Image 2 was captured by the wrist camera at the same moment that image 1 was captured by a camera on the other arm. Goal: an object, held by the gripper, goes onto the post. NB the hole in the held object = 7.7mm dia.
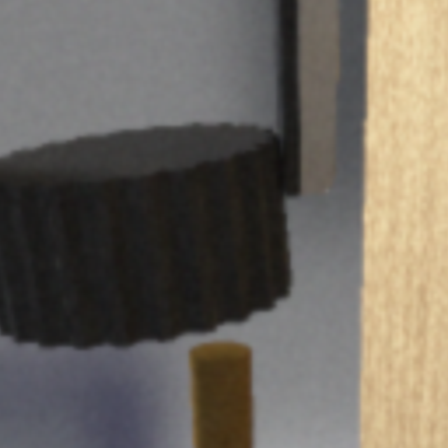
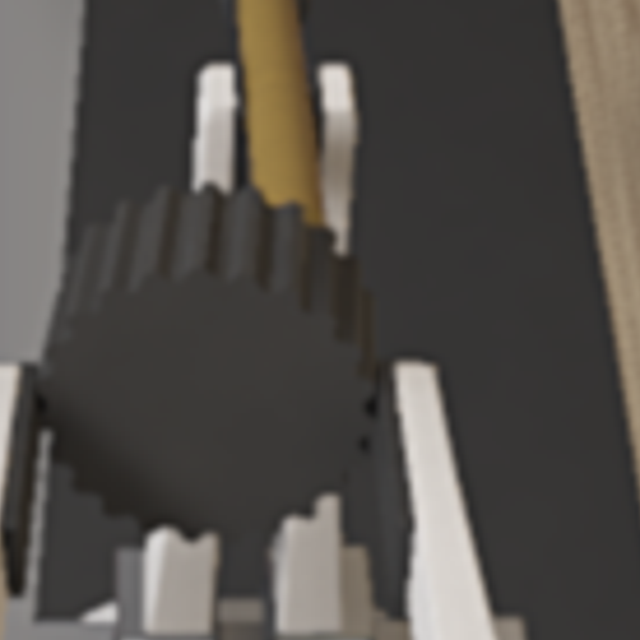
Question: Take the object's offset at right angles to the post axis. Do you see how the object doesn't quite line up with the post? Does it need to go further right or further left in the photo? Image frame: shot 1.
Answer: It needs to go further right.
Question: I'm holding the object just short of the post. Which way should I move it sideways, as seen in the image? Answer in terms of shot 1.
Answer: Right.
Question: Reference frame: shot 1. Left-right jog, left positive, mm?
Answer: -9 mm
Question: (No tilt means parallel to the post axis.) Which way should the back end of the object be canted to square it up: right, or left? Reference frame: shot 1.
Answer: It should be canted right.
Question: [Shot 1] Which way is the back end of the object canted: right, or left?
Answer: It's canted left.
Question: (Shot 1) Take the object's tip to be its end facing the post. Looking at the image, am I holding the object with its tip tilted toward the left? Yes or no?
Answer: No
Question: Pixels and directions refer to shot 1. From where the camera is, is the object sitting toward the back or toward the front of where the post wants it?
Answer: front
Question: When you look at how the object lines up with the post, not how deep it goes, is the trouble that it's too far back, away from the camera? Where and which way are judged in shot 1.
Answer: No
